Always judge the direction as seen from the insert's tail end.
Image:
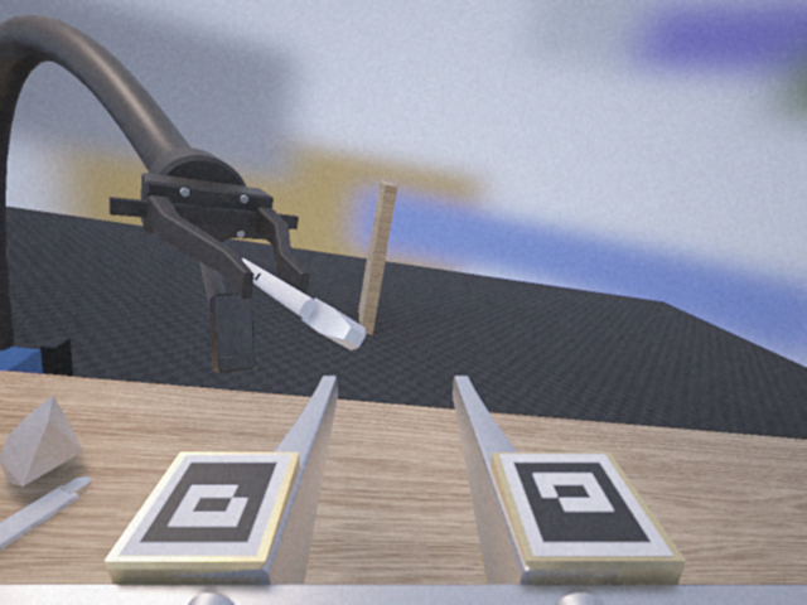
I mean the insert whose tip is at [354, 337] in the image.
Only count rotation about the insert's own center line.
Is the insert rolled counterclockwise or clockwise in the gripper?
counterclockwise
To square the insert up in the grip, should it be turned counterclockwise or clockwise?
clockwise
